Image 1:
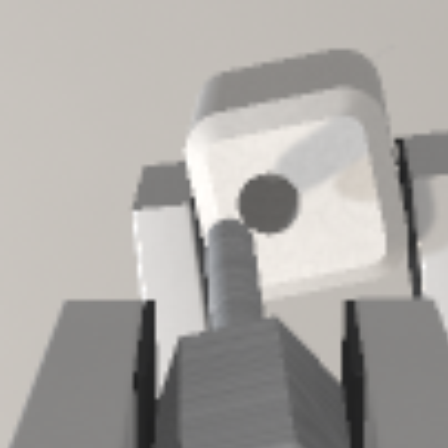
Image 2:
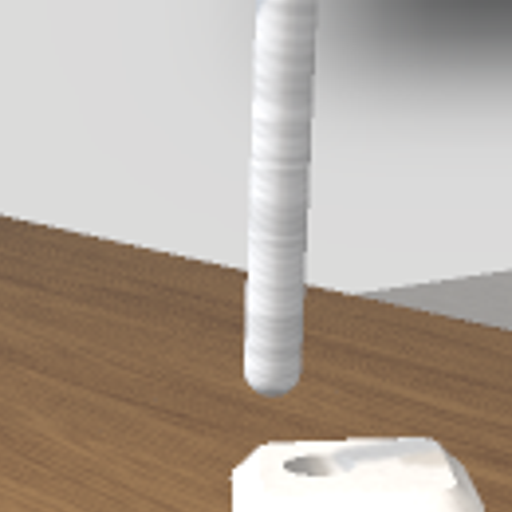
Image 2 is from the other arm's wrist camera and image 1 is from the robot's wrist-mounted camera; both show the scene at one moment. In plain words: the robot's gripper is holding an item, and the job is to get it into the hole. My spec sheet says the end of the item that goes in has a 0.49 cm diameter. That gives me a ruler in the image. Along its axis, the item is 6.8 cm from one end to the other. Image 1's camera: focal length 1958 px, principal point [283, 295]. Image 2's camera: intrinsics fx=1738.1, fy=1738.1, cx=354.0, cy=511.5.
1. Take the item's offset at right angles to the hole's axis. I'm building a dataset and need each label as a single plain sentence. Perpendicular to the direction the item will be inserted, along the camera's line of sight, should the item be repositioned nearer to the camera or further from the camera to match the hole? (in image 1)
It should be repositioned nearer to the camera.
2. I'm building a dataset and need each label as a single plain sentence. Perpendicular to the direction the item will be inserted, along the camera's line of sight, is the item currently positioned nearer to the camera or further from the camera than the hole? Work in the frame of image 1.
It is positioned further from the camera.
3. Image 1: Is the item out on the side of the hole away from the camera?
Yes
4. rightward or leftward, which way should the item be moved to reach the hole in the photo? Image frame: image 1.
rightward
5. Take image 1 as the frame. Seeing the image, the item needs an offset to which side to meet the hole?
The right
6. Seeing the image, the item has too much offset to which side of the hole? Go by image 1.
The left
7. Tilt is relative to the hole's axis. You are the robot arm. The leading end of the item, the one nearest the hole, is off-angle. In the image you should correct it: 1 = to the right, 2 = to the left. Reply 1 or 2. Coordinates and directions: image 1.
1
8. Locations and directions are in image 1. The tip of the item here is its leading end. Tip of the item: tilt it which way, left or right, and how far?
4° to the right
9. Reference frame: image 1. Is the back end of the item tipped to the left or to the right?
right
